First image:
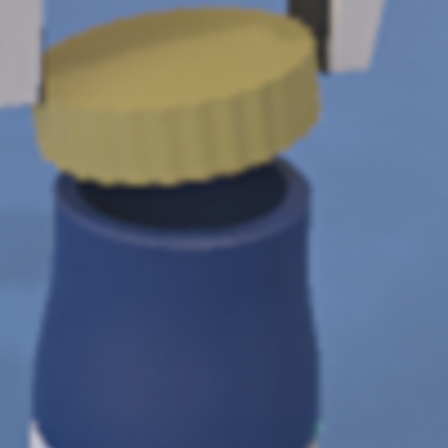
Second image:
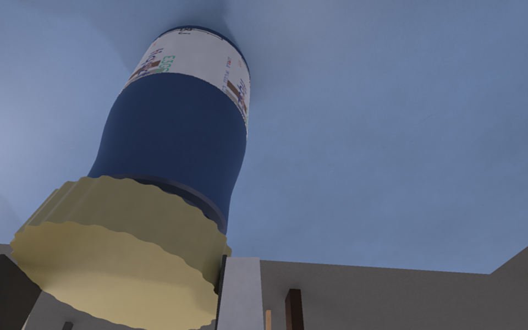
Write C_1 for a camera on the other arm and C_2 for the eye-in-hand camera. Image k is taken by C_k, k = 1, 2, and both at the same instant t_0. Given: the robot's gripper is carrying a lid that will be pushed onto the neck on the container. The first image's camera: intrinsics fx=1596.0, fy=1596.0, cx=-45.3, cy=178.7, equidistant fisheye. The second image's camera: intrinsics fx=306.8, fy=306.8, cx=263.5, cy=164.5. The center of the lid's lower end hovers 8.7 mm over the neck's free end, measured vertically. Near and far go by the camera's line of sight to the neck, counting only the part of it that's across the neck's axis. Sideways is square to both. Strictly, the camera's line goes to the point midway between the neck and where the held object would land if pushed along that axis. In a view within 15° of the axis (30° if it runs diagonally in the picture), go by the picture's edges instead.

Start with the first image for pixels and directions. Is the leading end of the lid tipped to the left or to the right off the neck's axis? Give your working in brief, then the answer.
Leading end at (179, 122)
10 mm back along its center line: (171, 67)
If it were straight, that would be at (180, 67)
The difference has a component of 8.6 px to the left
At about 5.97 px/mm, that's 8.6 / 5.97 = 1.4 mm
Its back end leans asin(1.4 / 10) = 8° that way, so its leading end points to the right
So: right
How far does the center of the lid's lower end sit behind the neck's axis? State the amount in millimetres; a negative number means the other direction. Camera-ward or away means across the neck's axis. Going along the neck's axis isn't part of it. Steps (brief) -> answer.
The first image: leading end at (179, 122), neck at (182, 183)
The second image: leading end at (142, 243), neck at (152, 227)
Let g be the gap along the axis, d the offset away from the first image's camera, and s the offset to the right in the first image
s ≈ -0.8 mm
In the first image it looks 10.2 mm out along the axis: 0.91 g + 0.43 d = 10.2
In the second image it looks 4.5 mm out along the axis: 0.85 g - 0.53 d - 0.04 s = 4.5
Solving: g = 8.6 mm, d = 5.4 mm
So: 5.4
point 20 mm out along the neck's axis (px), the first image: (184, 72)
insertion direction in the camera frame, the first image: [0.04, 0.91, 0.42]
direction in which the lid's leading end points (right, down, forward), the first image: [0.18, 0.90, 0.39]
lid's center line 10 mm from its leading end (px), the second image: (124, 278)
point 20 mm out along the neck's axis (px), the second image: (131, 295)
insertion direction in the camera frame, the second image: [0.00, -0.70, 0.72]
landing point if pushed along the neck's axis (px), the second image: (151, 216)
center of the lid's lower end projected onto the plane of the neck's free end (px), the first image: (178, 169)
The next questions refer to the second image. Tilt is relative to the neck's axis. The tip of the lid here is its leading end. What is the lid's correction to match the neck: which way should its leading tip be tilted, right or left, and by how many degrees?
Left, 8 degrees
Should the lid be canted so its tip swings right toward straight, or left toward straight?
Left
